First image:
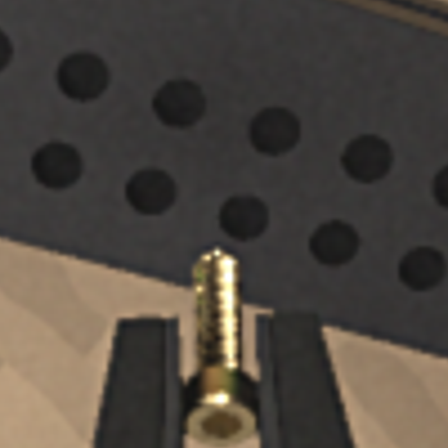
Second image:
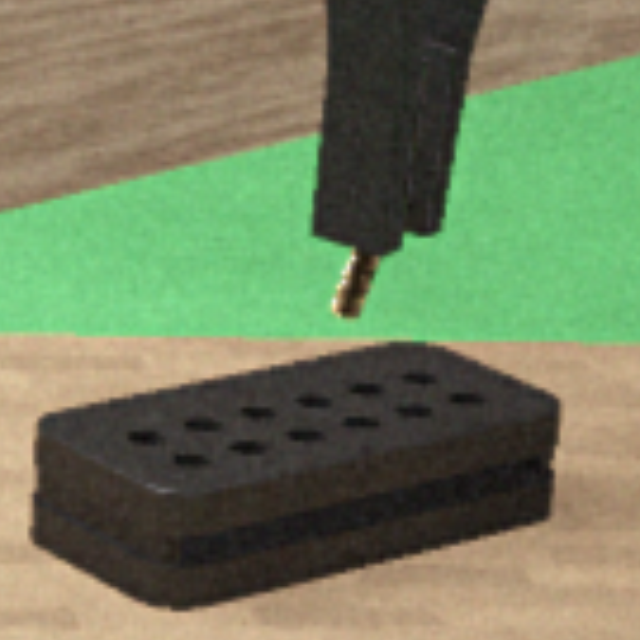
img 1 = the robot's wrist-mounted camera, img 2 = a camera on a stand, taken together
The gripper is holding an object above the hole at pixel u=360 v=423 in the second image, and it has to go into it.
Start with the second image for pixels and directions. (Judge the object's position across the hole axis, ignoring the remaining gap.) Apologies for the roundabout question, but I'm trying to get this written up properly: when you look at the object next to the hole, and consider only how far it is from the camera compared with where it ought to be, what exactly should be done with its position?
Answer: Move it farther from the camera
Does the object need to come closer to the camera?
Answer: No.
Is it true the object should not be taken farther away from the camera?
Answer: No
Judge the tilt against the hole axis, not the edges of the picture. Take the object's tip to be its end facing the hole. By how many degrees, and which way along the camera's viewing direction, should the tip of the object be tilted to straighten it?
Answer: 9° toward the camera
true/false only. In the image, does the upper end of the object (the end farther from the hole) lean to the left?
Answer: false
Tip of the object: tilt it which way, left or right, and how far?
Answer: 15° to the right
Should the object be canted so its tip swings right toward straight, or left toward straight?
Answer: Right
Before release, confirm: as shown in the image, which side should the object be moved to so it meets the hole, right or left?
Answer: Right
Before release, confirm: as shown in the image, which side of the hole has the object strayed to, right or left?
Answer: Left
